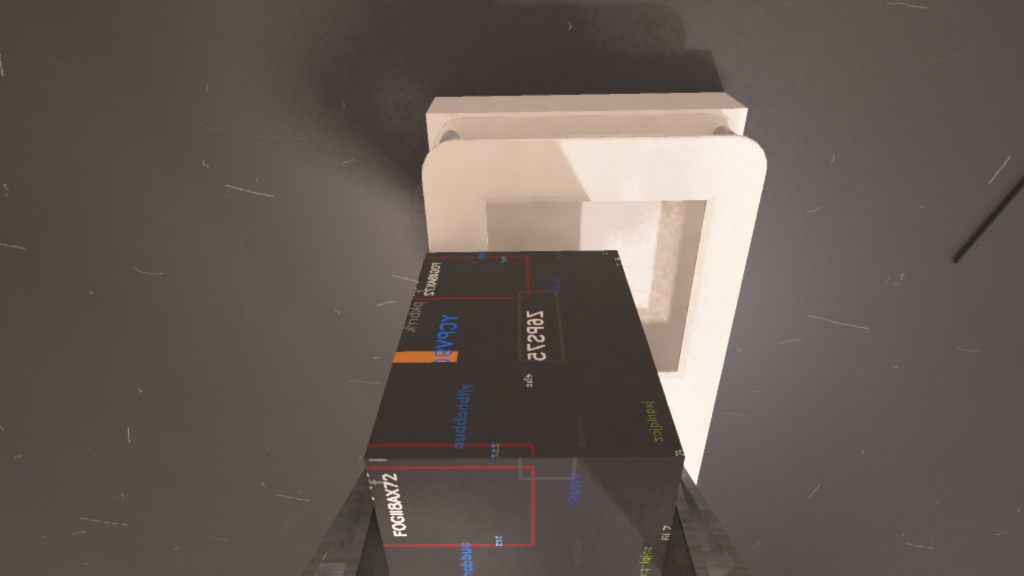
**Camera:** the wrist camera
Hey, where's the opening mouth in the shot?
(590, 296)

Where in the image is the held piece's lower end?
(522, 329)

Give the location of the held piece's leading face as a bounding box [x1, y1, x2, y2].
[426, 249, 617, 396]

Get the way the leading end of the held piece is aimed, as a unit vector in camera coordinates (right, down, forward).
[0.01, -0.52, 0.86]

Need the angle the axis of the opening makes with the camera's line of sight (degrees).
33°

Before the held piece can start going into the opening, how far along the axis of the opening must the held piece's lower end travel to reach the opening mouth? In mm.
1 mm

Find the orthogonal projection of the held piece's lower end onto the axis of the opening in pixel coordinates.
(591, 299)

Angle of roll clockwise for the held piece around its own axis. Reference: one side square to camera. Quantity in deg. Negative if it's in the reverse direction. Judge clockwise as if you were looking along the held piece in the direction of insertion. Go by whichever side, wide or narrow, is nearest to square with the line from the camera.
0

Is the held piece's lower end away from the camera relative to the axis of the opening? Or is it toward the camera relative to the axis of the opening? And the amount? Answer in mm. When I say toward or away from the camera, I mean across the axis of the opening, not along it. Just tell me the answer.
away, 8 mm

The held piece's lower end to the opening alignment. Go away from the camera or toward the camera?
toward
